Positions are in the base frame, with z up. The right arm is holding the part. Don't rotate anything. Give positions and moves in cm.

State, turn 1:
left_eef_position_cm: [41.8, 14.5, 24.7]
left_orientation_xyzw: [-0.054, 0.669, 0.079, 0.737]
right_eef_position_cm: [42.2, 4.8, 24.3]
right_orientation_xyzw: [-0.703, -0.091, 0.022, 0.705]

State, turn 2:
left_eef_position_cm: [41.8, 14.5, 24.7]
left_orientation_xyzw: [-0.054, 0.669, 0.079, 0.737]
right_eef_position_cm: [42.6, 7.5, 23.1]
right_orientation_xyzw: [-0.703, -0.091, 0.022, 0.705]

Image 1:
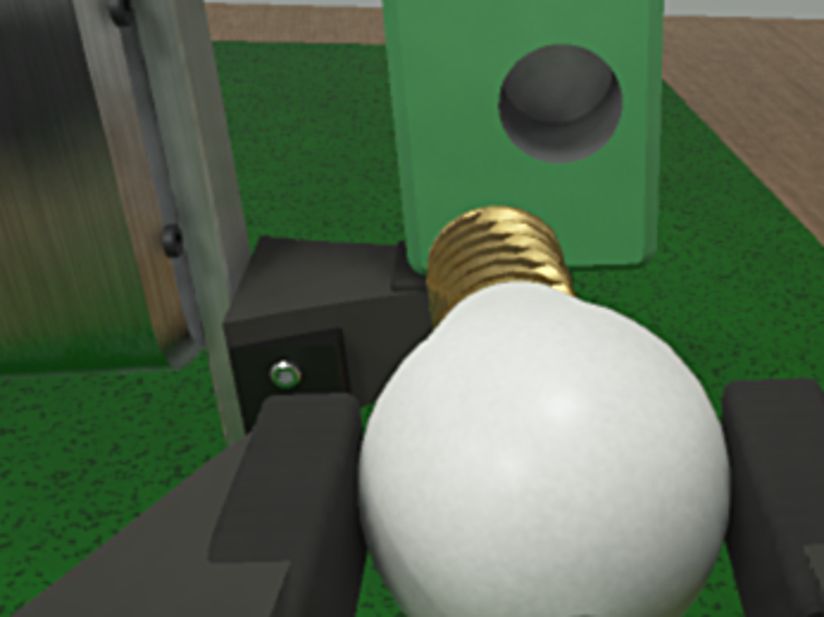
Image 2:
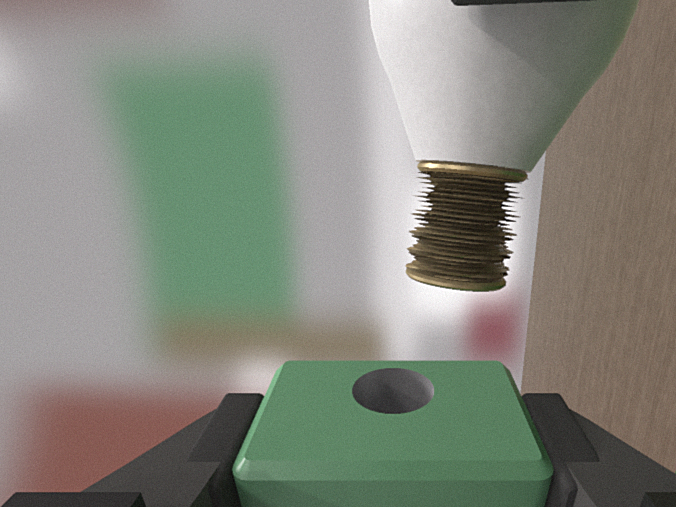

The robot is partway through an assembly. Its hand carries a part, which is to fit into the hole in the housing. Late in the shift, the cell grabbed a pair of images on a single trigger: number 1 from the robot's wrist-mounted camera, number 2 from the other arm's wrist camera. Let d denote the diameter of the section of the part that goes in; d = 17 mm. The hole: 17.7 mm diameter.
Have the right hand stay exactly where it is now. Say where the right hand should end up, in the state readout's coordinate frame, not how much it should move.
[42.6, 7.5, 23.1]
